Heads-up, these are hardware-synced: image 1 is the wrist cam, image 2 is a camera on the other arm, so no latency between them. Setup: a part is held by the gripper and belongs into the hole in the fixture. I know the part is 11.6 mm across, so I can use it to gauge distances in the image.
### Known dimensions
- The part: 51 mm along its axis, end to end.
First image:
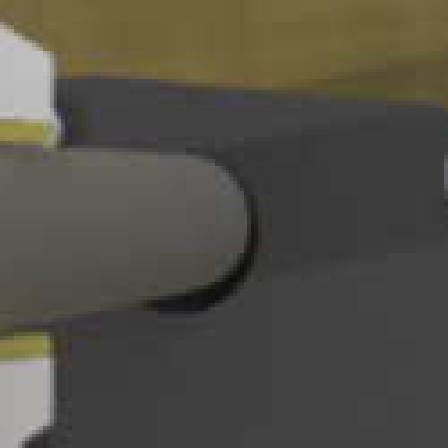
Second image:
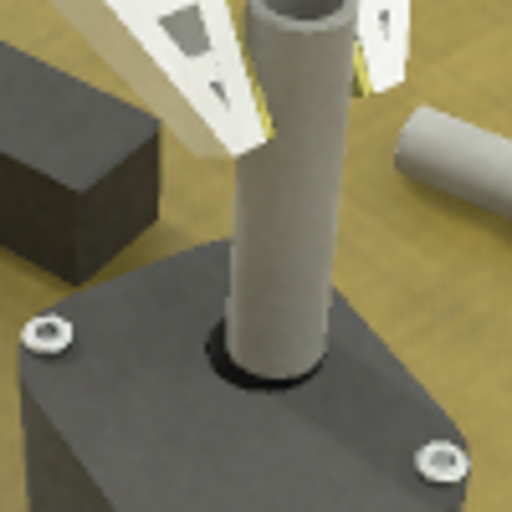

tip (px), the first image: [183, 222]
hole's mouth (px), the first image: [179, 232]
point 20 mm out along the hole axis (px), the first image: [89, 242]
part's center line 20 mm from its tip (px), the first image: [93, 229]
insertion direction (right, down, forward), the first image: [0.12, 0.00, 0.99]
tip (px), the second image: [276, 342]
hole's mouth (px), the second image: [265, 349]
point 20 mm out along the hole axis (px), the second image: [273, 224]
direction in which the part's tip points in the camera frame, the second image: [-0.09, 0.59, 0.80]
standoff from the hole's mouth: 1.2 mm
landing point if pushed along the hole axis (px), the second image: [275, 349]
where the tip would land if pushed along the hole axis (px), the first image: [188, 221]
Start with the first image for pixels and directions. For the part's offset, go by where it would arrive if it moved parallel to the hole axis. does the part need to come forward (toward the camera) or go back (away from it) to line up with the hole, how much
back, 0.9 mm
